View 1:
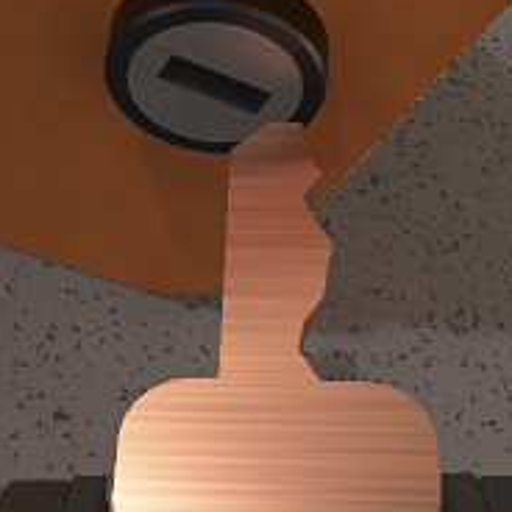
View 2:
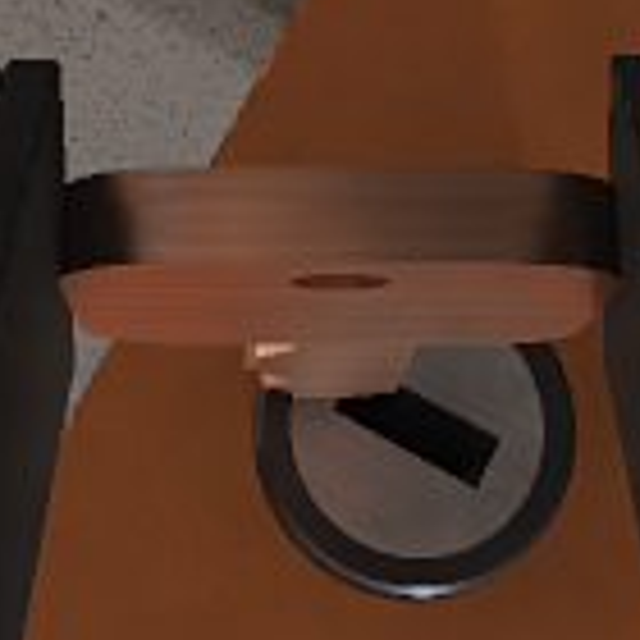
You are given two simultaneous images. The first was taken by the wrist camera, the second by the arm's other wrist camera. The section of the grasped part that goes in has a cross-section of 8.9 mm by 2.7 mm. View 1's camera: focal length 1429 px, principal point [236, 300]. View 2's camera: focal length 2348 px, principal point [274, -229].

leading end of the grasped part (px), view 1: [285, 133]
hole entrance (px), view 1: [214, 85]
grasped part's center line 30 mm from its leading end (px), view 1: [277, 445]
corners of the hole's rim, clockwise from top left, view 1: [172, 53], [273, 93], [255, 115], [156, 77]
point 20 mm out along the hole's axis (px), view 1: [194, 280]
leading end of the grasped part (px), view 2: [315, 373]
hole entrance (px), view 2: [417, 424]
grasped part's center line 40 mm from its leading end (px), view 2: [337, 252]
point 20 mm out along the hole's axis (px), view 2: [454, 374]
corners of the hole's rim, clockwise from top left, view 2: [358, 360], [501, 438], [476, 490], [332, 410]
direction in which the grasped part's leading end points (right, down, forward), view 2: [-0.01, 0.37, 0.93]
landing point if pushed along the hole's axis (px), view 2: [312, 381]
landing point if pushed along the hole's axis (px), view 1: [287, 107]
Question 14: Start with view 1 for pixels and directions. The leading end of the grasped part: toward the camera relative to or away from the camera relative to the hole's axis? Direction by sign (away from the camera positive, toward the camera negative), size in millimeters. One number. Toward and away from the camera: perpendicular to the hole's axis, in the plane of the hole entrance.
2
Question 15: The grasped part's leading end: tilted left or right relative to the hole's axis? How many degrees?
left, 2°
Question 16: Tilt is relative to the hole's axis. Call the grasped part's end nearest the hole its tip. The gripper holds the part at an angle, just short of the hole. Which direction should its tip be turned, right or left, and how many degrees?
Right, 2 degrees
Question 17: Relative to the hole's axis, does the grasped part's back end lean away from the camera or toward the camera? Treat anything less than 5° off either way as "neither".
neither
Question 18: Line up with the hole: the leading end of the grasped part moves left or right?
left
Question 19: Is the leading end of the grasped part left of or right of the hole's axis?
right
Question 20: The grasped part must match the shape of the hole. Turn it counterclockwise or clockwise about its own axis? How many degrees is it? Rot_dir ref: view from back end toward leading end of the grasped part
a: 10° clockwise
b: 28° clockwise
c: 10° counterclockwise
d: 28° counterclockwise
b
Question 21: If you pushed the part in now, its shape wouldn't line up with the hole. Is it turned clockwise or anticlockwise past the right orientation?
It's turned anticlockwise past it.
